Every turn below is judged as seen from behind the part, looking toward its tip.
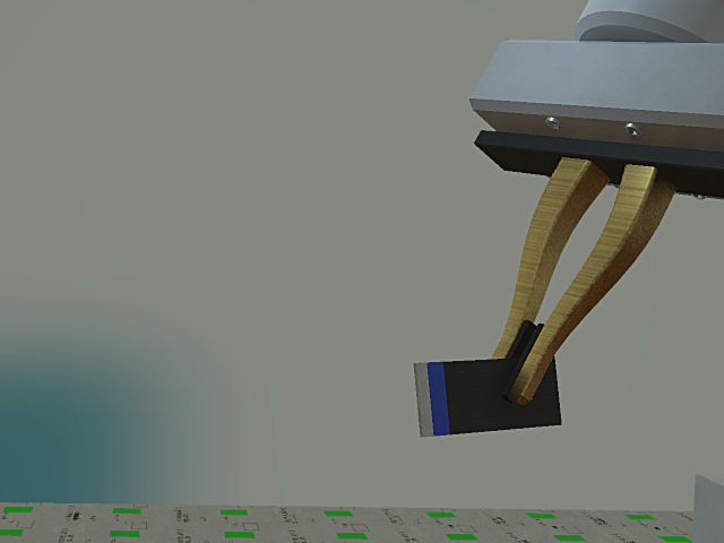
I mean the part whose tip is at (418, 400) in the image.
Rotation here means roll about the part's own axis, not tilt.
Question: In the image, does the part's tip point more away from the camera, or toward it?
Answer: toward
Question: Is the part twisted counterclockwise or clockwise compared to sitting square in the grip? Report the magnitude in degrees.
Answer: clockwise, 16°
